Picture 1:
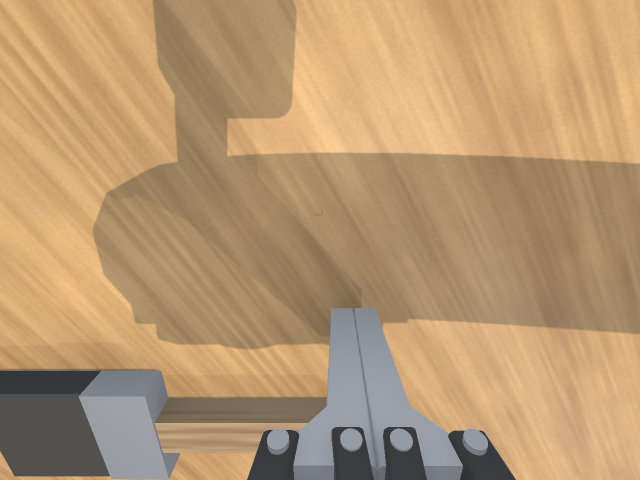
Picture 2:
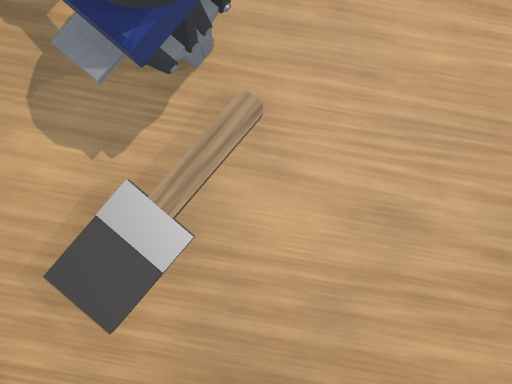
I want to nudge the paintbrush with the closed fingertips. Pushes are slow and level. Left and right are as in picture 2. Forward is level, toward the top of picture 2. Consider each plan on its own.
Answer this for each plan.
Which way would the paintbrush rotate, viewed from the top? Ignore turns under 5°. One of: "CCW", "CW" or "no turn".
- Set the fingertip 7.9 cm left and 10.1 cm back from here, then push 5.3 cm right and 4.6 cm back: CCW
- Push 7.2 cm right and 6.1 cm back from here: CW
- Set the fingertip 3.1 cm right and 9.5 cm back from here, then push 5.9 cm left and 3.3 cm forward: CCW
